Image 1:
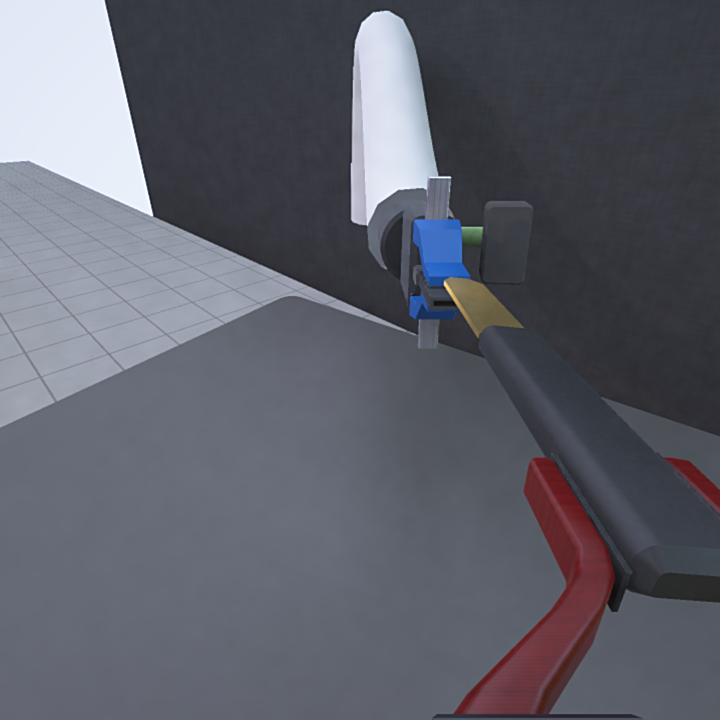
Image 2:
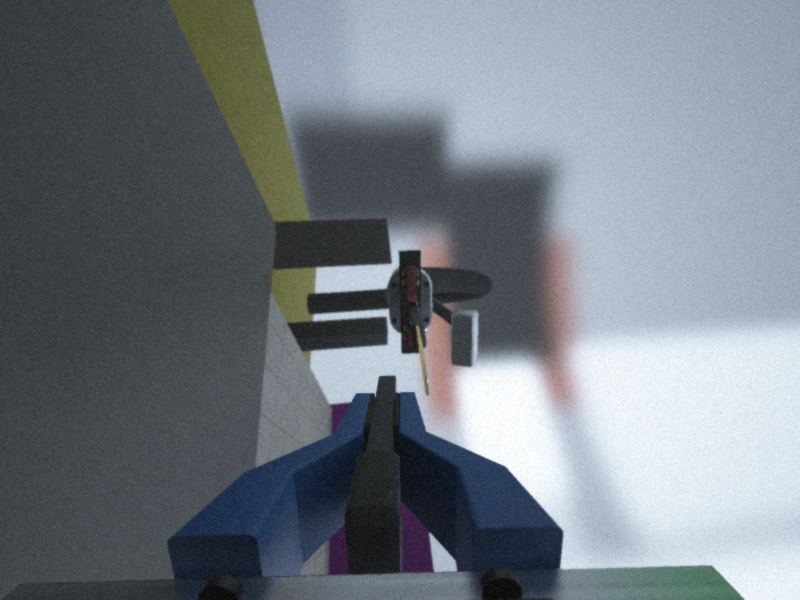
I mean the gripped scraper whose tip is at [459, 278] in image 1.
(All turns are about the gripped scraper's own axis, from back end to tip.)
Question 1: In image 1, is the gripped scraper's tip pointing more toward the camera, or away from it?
away
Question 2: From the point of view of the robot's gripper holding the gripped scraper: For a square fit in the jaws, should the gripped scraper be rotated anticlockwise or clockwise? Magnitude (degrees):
6.1° anticlockwise
